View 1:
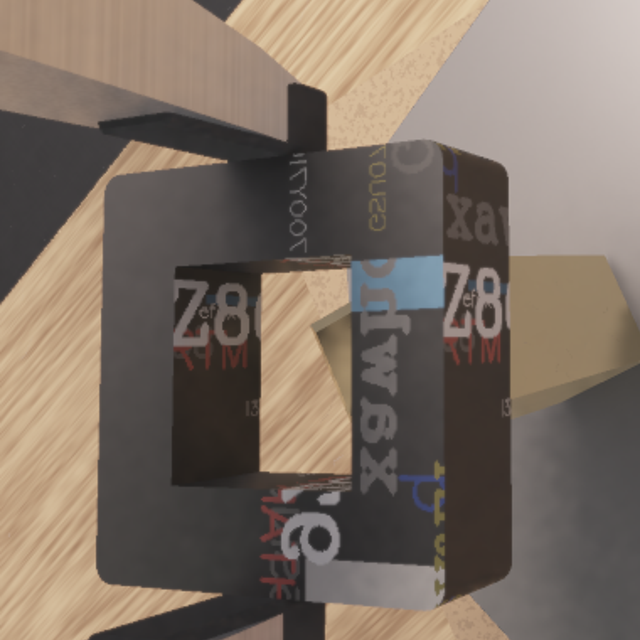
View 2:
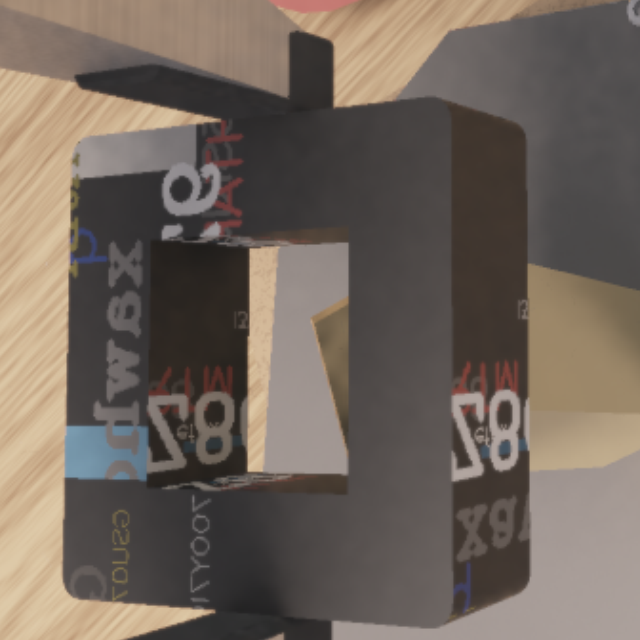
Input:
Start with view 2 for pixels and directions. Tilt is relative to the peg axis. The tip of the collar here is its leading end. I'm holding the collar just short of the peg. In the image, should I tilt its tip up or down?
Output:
Down

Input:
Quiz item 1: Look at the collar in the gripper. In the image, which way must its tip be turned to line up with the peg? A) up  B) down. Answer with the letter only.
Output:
B

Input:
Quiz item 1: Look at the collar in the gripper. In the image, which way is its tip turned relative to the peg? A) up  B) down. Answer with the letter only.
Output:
A

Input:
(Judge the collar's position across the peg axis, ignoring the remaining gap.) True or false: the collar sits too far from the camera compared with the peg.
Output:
False

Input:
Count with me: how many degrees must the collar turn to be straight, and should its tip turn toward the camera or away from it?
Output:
3 degrees, toward the camera.

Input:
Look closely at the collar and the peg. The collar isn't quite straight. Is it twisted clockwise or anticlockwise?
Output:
clockwise
